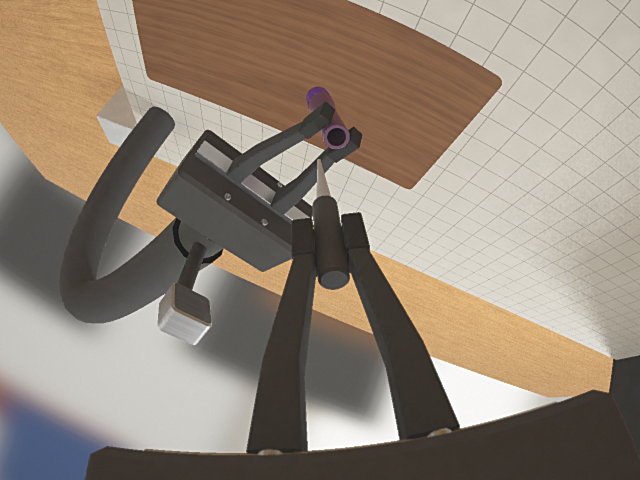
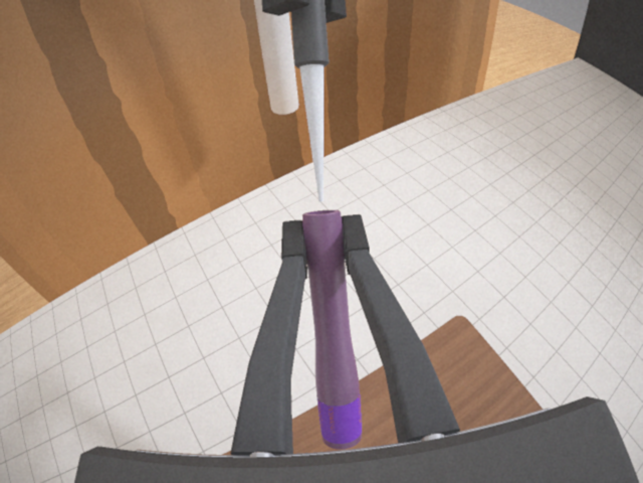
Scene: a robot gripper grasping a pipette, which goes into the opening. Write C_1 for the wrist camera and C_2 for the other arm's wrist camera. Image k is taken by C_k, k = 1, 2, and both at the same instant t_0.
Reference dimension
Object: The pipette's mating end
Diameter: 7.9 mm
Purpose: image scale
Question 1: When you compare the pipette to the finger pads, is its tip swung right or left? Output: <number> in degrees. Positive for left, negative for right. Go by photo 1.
0

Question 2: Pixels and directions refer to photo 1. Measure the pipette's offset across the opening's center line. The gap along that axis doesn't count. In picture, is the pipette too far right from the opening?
No

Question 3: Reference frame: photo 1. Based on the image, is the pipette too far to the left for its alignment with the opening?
Yes

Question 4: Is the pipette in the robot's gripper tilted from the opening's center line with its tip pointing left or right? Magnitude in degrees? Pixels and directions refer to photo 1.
right, 4°

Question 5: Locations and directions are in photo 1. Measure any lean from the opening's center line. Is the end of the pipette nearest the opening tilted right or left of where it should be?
right

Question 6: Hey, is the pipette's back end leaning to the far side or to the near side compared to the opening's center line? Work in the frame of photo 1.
far side

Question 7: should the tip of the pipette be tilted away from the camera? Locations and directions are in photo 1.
yes

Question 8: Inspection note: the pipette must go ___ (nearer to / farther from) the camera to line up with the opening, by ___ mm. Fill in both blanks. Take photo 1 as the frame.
Nearer to, 7.5 mm

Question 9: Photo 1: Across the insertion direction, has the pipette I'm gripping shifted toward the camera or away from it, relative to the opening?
It has shifted away from the camera.
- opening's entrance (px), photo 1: (336, 137)
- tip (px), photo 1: (318, 160)
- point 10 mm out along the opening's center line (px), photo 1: (339, 142)
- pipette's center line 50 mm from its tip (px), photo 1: (325, 209)
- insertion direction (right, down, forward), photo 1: [-0.10, -0.56, 0.82]
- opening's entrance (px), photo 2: (321, 212)
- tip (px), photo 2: (321, 201)
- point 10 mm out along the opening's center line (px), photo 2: (318, 186)
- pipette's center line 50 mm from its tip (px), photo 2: (311, 56)
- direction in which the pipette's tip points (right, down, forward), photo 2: [0.07, 0.96, 0.29]
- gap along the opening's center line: 5.8 mm
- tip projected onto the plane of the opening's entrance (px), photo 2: (322, 217)
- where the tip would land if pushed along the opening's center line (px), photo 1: (317, 156)
